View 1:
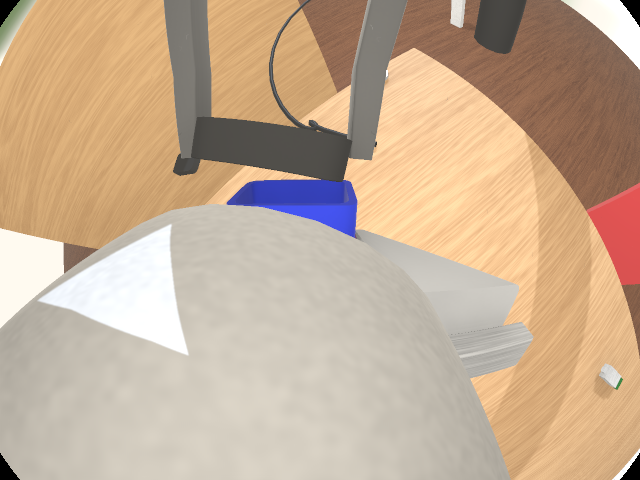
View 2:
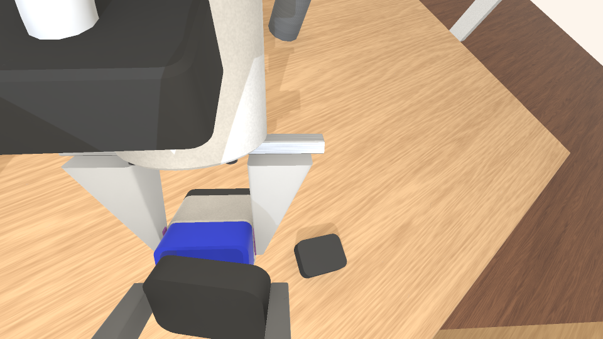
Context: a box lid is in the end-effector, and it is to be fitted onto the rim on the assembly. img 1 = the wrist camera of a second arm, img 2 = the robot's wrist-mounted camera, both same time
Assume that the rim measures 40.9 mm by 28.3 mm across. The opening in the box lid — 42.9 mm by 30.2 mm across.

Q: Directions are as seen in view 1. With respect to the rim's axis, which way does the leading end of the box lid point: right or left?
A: left

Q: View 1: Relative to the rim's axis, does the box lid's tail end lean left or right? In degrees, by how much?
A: right, 14°

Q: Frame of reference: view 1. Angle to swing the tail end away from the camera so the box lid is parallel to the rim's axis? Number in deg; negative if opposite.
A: -7

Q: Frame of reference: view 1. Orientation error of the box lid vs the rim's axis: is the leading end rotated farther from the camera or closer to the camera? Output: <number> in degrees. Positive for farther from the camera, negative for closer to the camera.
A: -7

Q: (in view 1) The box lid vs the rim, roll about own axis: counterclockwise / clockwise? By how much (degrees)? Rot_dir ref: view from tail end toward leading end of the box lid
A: counterclockwise, 1°

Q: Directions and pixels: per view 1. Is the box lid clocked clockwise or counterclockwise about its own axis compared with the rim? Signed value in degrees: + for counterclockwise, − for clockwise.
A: +1

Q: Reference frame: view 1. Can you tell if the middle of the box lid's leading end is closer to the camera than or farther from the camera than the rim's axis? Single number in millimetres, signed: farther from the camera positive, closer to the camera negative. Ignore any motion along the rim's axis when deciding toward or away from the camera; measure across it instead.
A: +2.2

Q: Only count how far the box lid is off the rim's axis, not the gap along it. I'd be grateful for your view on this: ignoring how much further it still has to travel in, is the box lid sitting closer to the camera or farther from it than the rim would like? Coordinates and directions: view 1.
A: farther

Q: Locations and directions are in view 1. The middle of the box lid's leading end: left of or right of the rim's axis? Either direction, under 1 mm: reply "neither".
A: left

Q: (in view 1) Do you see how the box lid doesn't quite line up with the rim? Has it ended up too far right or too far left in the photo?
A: It's ended up too far left.

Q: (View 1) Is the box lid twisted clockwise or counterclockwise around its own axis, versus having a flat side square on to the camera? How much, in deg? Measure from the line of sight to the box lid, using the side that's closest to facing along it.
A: clockwise, 11°

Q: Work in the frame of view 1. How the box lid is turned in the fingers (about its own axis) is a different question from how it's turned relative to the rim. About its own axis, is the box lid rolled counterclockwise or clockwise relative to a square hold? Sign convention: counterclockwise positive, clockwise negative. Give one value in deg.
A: 0
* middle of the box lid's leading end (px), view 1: (270, 164)
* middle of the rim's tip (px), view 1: (293, 190)
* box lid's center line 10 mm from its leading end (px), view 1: (276, 135)
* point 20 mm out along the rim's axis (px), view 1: (291, 131)
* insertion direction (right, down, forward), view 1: [0.00, 0.87, 0.49]
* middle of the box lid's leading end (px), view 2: (217, 287)
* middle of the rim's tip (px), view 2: (203, 272)
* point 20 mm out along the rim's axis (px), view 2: (192, 307)
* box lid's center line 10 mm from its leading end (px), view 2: (208, 308)
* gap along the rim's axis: 9.0 mm
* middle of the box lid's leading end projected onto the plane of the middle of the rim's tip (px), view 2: (221, 273)
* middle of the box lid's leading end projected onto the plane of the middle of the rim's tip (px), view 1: (272, 189)
